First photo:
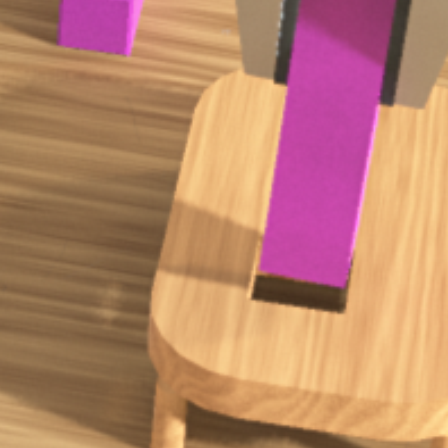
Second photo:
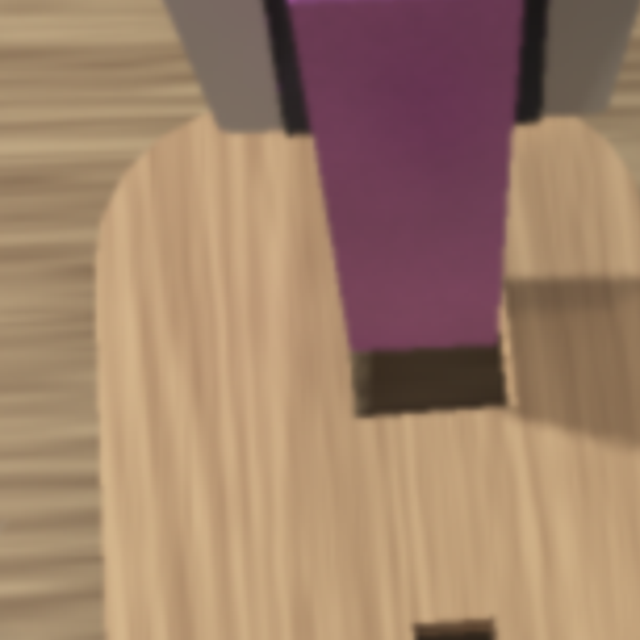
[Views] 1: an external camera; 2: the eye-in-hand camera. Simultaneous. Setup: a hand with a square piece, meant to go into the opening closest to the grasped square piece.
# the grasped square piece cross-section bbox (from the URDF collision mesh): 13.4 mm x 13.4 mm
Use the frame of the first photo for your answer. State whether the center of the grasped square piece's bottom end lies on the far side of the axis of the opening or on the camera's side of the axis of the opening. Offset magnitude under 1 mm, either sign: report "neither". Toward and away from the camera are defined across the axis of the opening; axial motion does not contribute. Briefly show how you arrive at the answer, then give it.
The first photo: tip at (307, 253), opening at (301, 274)
The second photo: tip at (420, 281), opening at (428, 335)
Let g be the gap along the axis, d the offset away from the first photo's camera, and s the offset to the right in the first photo
s ≈ 0.6 mm
In the first photo it looks 3.4 mm out along the axis: 0.76 g + 0.65 d = 3.4
In the second photo it looks 4.9 mm out along the axis: 0.32 g - 0.93 d - 0.17 s = 4.9
Solving: g = 7.0 mm, d = -3.0 mm
Final answer: camera's side
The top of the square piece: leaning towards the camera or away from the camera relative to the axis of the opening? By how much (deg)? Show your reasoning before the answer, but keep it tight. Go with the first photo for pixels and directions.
If it were straight, the square piece would be seen about 50° from end-on
It's seen about 48° from end-on
Its top leans 50 - 48 = 2° towards the camera, so its tip points away from the camera
Final answer: 2° towards
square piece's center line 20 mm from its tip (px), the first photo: (324, 155)
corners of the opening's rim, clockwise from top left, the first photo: (259, 236), (354, 251), (344, 314), (247, 299)
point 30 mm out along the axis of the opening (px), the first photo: (320, 123)
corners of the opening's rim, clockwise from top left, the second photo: (343, 266), (500, 255), (516, 406), (354, 418)
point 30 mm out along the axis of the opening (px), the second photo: (436, 212)
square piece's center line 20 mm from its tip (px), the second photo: (415, 186)
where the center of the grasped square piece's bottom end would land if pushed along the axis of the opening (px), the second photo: (419, 307)
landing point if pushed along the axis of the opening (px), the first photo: (303, 287)
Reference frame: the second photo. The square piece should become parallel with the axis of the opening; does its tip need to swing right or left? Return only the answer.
left
